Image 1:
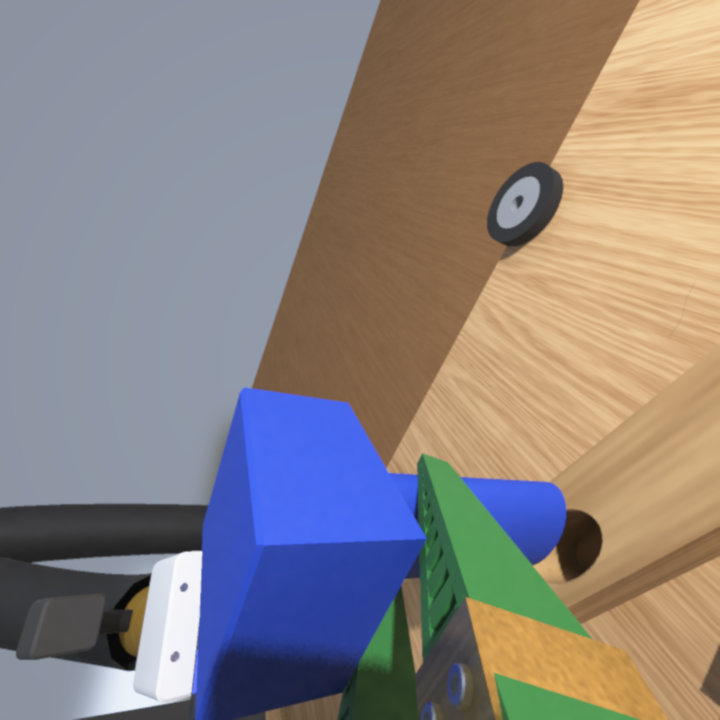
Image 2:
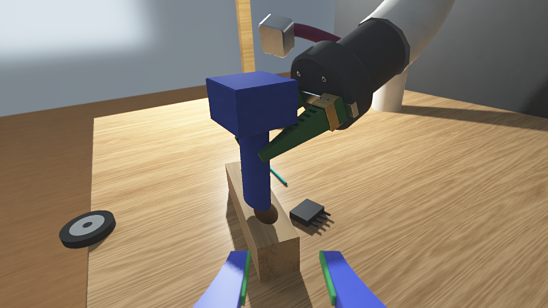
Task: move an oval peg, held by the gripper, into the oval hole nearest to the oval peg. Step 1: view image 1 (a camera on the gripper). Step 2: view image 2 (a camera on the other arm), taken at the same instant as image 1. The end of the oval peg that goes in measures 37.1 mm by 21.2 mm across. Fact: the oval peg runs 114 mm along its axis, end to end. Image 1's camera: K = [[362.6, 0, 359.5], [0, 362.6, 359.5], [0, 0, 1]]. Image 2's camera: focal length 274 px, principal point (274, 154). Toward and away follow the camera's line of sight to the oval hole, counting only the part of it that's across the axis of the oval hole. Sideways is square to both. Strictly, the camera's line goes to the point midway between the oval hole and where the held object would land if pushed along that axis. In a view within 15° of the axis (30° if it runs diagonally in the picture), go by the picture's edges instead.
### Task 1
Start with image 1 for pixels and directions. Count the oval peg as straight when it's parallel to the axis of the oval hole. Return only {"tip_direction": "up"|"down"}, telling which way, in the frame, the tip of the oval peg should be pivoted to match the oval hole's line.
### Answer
{"tip_direction": "down"}
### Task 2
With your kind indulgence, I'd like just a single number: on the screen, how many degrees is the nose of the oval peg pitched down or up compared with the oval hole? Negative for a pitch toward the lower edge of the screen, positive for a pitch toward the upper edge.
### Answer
+1.9°
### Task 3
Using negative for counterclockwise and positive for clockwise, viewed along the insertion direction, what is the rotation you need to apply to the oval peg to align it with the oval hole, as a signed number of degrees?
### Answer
+15.1°
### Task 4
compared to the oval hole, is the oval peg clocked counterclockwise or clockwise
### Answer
counterclockwise
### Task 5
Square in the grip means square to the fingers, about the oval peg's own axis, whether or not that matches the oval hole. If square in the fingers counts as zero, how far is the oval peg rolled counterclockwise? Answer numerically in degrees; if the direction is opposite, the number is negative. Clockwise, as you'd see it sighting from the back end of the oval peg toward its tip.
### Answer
0.0
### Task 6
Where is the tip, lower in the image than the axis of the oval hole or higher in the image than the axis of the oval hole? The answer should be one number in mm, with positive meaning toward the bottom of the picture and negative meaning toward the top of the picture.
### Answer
-7.8
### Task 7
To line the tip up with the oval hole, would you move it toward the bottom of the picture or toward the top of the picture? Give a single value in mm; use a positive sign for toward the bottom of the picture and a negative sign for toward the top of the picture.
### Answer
7.8
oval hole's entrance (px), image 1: (559, 547)
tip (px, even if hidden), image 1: (533, 524)
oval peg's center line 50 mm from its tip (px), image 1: (429, 526)
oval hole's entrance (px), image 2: (265, 211)
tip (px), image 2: (256, 200)
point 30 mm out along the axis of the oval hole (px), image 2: (263, 185)
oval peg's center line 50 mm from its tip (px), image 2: (254, 153)
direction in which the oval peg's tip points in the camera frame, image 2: [0.02, 0.89, 0.45]
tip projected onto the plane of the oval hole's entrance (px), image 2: (257, 211)
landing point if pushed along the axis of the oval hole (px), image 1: (554, 525)
